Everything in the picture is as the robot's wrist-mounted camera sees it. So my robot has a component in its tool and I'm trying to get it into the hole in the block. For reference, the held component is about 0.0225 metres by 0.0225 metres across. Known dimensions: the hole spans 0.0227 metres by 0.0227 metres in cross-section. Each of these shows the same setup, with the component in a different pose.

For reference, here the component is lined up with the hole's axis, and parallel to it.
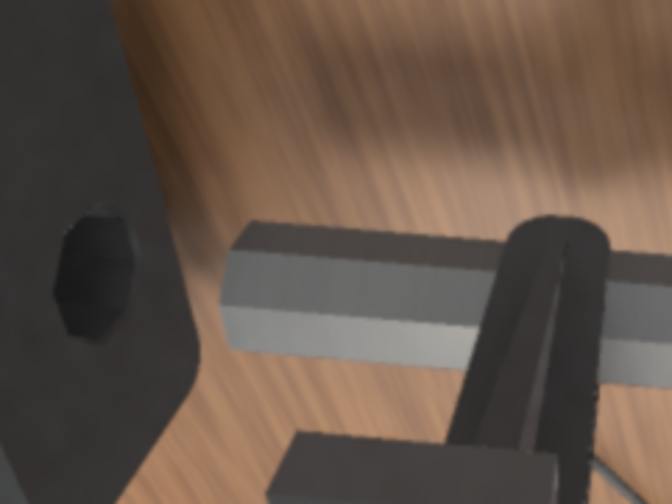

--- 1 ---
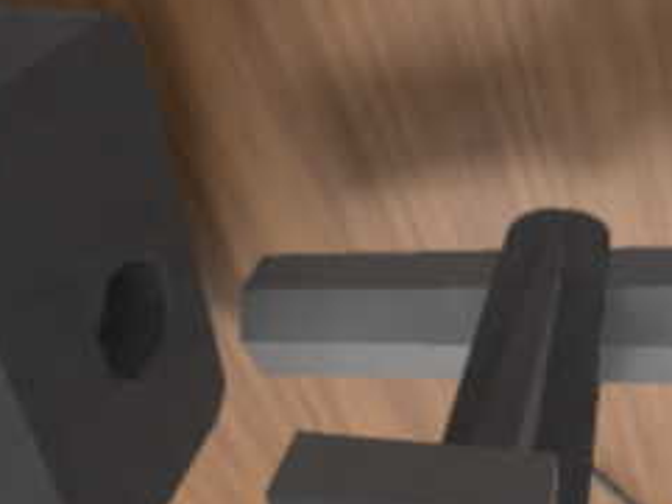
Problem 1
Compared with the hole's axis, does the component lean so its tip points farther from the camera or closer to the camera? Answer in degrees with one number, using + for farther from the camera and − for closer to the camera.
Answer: 15
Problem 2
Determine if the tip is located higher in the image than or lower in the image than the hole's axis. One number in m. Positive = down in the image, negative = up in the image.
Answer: -0.003
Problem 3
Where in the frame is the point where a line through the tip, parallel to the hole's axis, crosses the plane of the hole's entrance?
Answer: (151, 304)

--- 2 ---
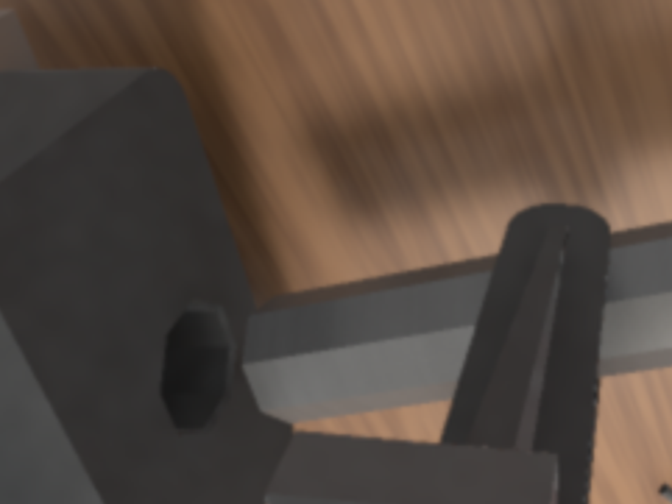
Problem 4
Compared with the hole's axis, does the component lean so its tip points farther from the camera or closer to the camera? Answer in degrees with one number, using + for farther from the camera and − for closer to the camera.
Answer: 9
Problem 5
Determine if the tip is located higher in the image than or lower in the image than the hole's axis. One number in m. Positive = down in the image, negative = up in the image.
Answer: -0.002
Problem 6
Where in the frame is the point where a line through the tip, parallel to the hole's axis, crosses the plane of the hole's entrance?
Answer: (210, 358)

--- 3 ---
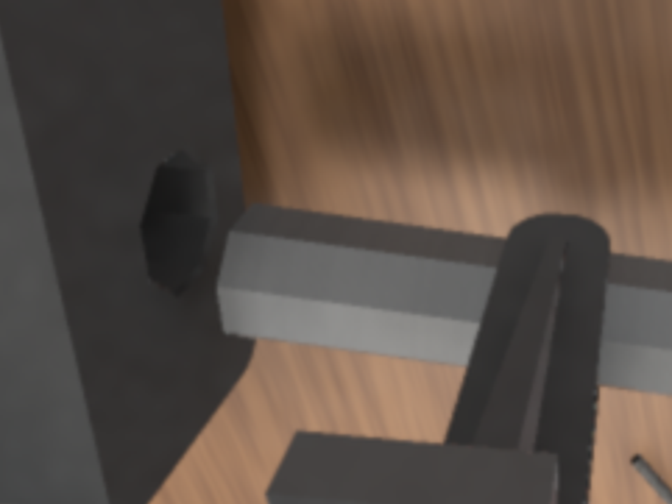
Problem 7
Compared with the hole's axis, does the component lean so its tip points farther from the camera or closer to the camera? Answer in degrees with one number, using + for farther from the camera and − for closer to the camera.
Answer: -1
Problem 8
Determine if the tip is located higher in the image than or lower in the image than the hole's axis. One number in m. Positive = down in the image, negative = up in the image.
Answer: 0.007
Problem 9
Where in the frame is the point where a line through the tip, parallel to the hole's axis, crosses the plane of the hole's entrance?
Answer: (187, 264)

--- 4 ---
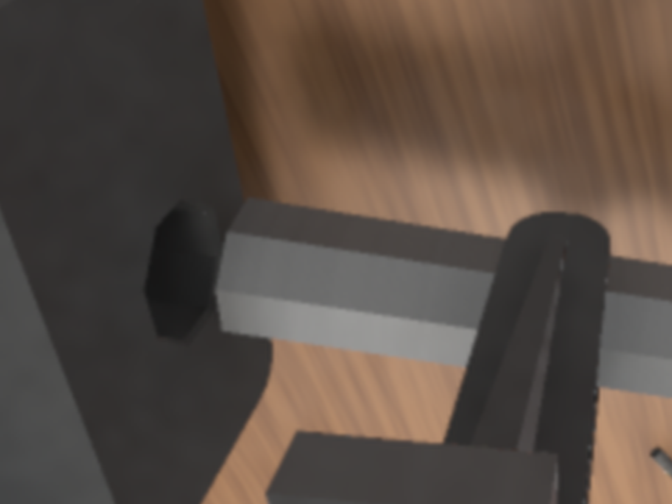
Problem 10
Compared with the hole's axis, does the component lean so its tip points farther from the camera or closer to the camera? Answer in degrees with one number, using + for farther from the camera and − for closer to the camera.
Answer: -6
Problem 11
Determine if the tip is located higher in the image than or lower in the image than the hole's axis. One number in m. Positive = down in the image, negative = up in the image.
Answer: -0.002
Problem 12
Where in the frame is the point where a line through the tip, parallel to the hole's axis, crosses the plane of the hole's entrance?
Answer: (195, 261)

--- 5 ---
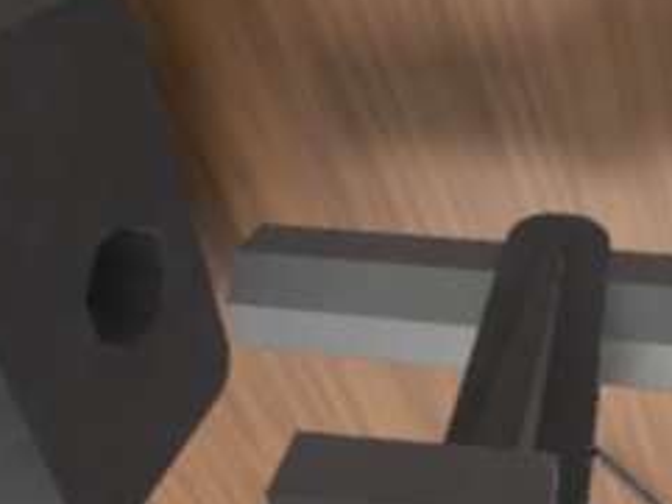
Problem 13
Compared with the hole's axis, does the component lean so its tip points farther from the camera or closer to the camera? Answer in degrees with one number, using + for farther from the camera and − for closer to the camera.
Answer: 4
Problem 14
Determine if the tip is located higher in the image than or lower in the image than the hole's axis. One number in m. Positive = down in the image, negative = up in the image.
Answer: -0.002
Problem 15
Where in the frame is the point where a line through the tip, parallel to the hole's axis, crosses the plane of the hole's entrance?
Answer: (127, 275)

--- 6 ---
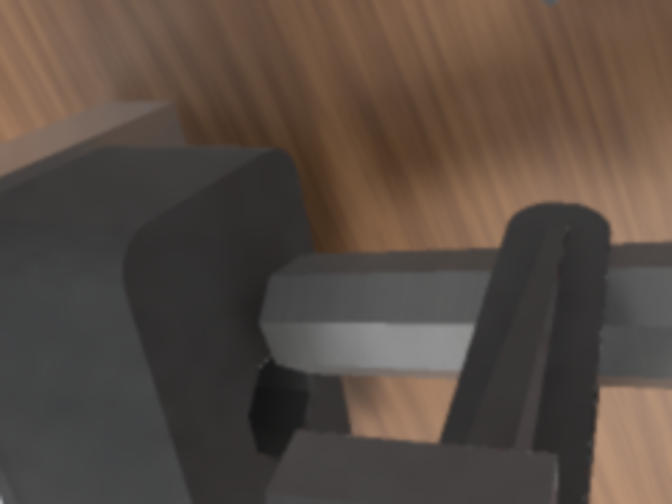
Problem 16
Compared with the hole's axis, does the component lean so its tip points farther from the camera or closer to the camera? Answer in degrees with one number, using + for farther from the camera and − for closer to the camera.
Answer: 14
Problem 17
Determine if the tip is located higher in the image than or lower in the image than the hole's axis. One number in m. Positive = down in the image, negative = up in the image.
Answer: -0.019
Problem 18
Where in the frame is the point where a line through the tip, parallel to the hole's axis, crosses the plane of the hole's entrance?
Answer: (260, 311)

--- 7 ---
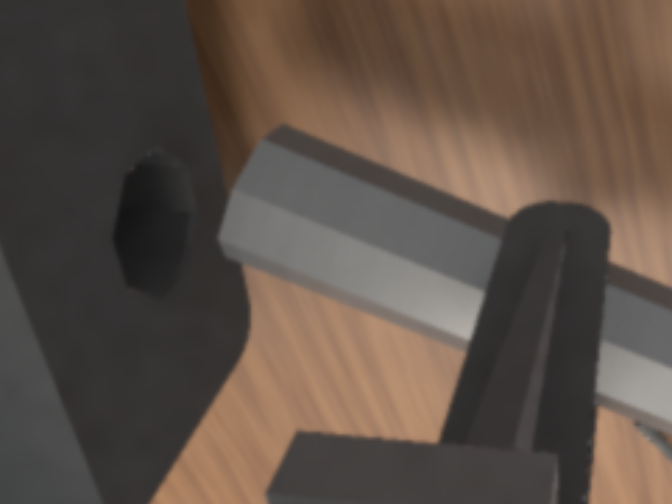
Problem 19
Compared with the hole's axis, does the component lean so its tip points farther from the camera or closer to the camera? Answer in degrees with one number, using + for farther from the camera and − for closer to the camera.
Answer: -9
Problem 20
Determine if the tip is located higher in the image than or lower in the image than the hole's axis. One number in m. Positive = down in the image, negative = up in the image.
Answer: -0.007
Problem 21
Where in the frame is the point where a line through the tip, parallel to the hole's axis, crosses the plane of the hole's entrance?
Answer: (163, 182)
